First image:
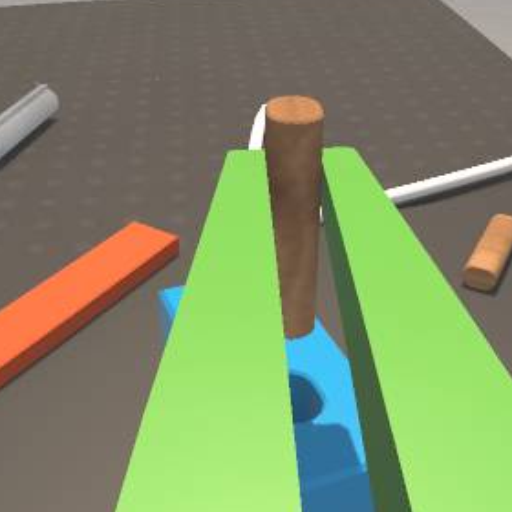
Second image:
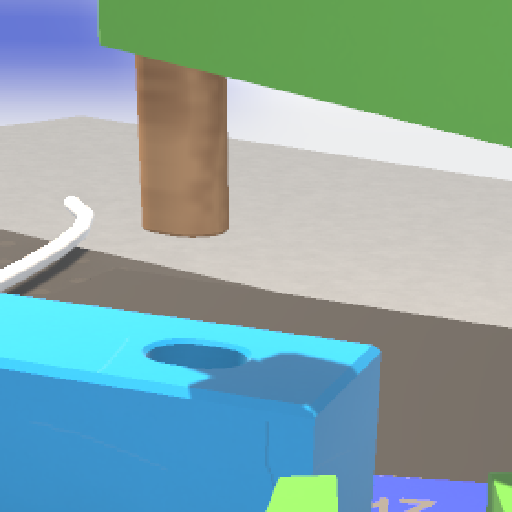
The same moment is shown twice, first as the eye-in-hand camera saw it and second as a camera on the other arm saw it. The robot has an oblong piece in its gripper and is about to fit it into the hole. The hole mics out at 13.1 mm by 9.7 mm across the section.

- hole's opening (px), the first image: (291, 395)
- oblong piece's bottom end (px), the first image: (288, 320)
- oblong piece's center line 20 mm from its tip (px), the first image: (292, 211)
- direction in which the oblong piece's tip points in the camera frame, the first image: [0.01, 0.94, 0.35]
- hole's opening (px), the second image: (197, 353)
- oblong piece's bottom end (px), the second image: (185, 230)
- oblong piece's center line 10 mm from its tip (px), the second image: (182, 146)
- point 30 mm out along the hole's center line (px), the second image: (197, 109)
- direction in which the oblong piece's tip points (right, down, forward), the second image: [0.00, 0.94, 0.33]
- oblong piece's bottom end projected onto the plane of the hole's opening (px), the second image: (185, 351)
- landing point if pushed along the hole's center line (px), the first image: (287, 390)
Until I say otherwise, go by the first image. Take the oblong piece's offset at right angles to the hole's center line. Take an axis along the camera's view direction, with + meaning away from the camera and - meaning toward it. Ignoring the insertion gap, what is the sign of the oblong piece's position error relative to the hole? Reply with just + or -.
+
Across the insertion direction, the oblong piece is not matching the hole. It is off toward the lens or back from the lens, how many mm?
Back from the lens, 1.4 mm.
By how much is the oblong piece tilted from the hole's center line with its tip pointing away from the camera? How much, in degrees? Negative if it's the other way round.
-3.0
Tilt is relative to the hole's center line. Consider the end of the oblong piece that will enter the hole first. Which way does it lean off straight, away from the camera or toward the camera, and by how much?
Toward the camera, 3.0°
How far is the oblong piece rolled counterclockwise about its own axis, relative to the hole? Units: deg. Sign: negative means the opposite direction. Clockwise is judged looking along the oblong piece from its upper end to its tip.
-19.3
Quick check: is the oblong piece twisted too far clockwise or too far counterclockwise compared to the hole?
clockwise
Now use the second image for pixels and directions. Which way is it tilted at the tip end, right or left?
right
